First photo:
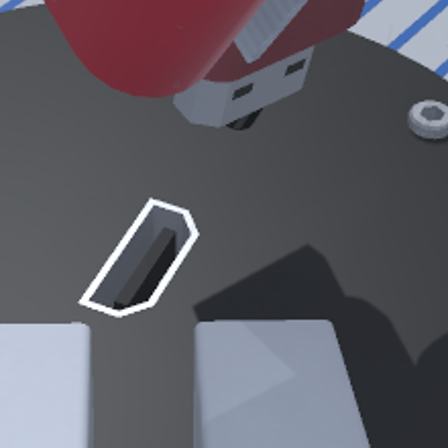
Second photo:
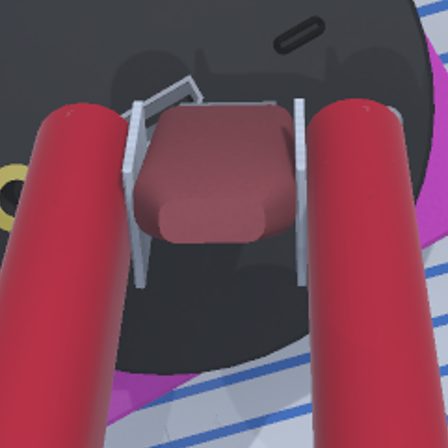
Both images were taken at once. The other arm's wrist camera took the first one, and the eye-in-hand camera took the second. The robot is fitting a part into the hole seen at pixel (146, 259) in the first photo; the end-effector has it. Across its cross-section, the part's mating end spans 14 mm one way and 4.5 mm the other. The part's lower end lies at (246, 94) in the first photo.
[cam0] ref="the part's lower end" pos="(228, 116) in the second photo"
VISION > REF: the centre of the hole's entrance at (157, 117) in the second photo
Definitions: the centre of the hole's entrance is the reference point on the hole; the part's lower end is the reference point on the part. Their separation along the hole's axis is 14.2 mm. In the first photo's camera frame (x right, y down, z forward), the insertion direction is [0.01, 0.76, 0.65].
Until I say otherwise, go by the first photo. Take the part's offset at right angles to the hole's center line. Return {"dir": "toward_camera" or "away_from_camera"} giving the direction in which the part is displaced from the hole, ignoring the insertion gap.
{"dir": "away_from_camera"}

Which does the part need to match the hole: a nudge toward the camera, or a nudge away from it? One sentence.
It needs a nudge toward the camera.

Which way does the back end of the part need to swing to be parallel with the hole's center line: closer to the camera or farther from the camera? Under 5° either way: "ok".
Farther

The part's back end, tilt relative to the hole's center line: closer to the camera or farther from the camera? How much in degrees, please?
Closer, 9°

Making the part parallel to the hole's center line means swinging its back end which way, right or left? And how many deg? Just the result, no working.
Left, 8°

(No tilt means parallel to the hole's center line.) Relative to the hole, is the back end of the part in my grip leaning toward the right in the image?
Yes

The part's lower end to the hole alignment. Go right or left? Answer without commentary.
Left

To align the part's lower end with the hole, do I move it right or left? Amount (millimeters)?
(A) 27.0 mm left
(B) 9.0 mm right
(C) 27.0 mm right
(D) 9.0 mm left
D

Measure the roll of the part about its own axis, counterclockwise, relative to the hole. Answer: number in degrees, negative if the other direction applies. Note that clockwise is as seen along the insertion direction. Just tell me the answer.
-29

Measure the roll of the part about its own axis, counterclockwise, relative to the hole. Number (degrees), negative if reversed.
-29
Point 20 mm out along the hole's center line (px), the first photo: (146, 98)
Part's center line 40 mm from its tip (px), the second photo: (214, 206)
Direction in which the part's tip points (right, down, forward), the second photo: [0.00, -0.30, 0.95]
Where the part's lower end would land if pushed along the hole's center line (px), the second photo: (233, 111)
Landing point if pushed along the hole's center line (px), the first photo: (239, 204)

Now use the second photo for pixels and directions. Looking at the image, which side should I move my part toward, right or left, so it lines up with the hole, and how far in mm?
Left, 12.2 mm
